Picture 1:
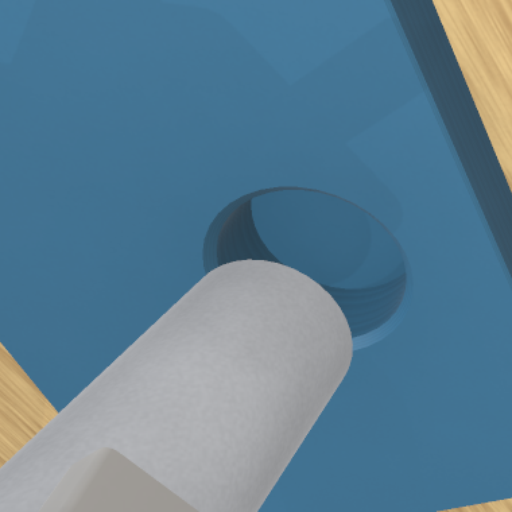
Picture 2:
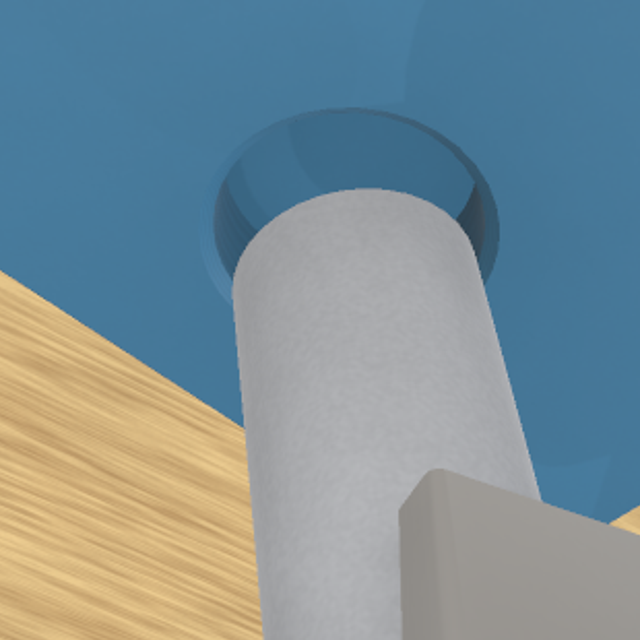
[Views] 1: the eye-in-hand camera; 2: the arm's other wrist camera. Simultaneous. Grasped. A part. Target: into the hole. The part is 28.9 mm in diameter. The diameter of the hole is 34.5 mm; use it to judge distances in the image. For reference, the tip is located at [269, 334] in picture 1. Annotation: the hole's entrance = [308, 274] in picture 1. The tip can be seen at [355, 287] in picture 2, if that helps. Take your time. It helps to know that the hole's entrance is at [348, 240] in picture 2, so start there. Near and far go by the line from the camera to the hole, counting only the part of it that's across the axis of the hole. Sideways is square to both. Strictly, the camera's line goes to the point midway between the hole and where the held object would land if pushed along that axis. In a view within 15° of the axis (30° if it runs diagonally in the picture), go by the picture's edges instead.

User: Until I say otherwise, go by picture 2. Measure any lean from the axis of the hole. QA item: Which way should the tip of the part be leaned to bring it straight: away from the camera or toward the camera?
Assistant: The tip should be leaned 4° away from the camera.
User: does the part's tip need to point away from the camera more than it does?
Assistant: yes
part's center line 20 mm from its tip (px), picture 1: [204, 412]
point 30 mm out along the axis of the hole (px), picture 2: [345, 403]
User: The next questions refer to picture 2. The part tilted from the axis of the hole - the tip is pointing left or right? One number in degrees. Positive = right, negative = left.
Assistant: -8
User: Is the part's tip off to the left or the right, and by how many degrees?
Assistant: The left, 8°
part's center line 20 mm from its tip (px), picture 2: [377, 412]
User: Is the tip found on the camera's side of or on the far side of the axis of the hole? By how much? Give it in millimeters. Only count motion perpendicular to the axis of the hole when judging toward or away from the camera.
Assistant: 3.1 mm to the camera's side
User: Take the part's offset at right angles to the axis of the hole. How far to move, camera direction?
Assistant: 3.1 mm away from the camera.
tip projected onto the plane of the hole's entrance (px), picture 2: [356, 220]
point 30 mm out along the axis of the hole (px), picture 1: [240, 398]
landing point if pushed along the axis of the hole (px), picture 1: [297, 284]
